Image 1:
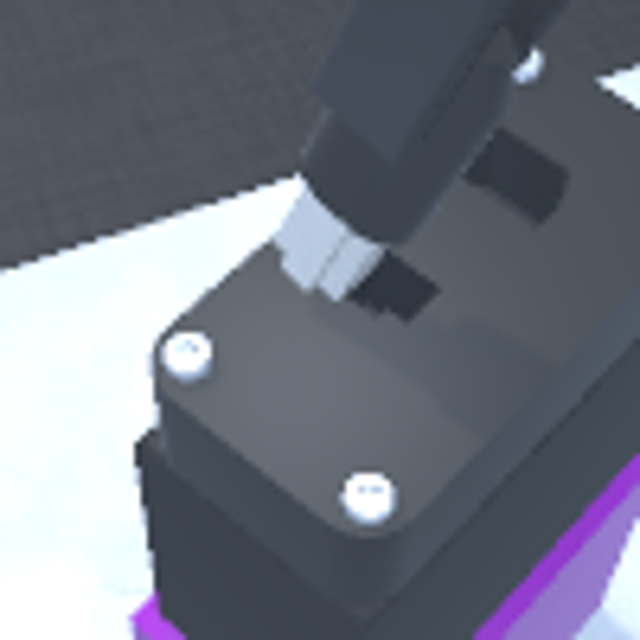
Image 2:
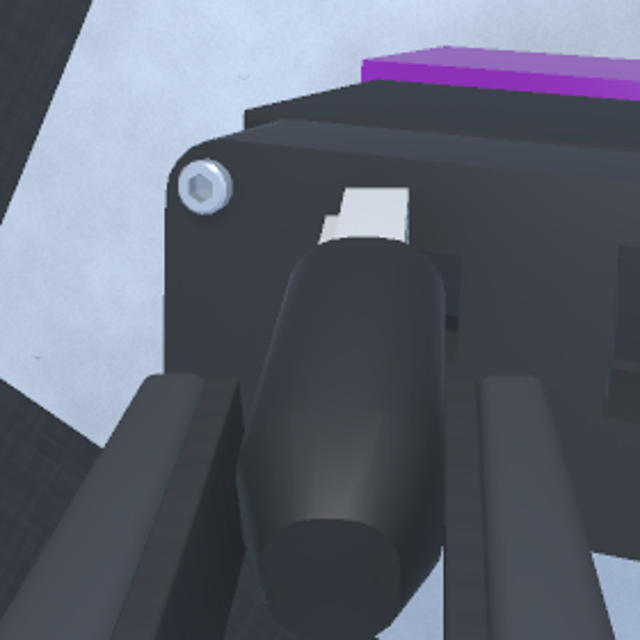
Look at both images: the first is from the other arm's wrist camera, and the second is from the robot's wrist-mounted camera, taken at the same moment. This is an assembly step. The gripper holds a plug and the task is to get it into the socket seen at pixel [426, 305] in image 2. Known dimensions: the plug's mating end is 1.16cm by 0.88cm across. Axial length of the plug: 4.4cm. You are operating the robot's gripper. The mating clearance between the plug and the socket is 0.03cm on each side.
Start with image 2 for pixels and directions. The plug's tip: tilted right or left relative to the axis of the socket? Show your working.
Tip at (378, 236)
30 mm back along its center line: (352, 426)
If it were straight, that would be at (254, 329)
The difference has a component of 86.7 px right
At about 12.21 px/mm, that's 86.7 / 12.21 = 7.1 mm
Its rear end leans asin(7.1 / 30) = 14° that way, so its tip points left
Answer: left

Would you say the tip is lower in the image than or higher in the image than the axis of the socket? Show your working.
Tip at (378, 236), socket at (426, 305)
Gap along the axis ≈ 2.3 mm
Pushed straight in, it lands at (385, 231)
Its miss has a component of 71.8 px toward the top of the picture
Scale that way ≈ 8.87 px/mm
Offset = 71.8 / 8.87 = 8.1 mm
Answer: higher

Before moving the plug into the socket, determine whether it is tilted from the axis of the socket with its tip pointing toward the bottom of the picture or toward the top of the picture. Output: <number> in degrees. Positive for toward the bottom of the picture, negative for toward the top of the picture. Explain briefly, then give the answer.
Tip at (378, 236)
30 mm back along its center line: (352, 426)
If it were straight, that would be at (254, 329)
The difference has a component of 97.2 px toward the bottom of the picture
At about 12.45 px/mm, that's 97.2 / 12.45 = 7.8 mm
Its rear end leans asin(7.8 / 30) = 15° that way, so its tip points toward the top of the picture
Answer: -15

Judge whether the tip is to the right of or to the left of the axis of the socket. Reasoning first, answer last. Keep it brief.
Tip at (378, 236), socket at (426, 305)
Gap along the axis ≈ 2.3 mm
Pushed straight in, it lands at (385, 231)
Its miss has a component of 41.4 px left
Scale that way ≈ 8.79 px/mm
Offset = 41.4 / 8.79 = 4.7 mm
Answer: left

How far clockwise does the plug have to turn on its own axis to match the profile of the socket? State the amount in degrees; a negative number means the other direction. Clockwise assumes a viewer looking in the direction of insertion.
1

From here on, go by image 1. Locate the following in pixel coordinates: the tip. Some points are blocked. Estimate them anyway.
(318, 260)

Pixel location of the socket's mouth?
(388, 279)

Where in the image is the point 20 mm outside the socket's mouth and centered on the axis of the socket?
(398, 183)

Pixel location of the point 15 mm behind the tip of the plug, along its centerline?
(363, 190)

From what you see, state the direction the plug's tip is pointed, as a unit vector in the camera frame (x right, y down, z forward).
[-0.40, 0.51, 0.76]

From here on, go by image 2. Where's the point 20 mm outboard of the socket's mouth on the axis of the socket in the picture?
(367, 375)

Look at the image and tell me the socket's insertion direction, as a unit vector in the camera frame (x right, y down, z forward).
[0.26, -0.13, 0.96]

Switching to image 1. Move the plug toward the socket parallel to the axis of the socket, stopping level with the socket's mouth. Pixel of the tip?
(317, 270)
